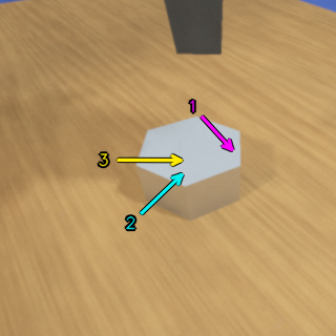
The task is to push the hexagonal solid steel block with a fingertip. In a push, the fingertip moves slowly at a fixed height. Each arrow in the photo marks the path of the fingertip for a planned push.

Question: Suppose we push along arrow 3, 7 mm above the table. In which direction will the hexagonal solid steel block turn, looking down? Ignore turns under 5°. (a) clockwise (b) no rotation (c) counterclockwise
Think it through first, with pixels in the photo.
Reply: The push goes from [118, 159] to [180, 160].
In the photo, it goes mostly right.
The center of mass is at [193, 165]. Projected to the push's height, it's at [194, 173].
The push's line passes above the center of mass.
Pushing right, above the center of mass, turns it clockwise.
Answer: a
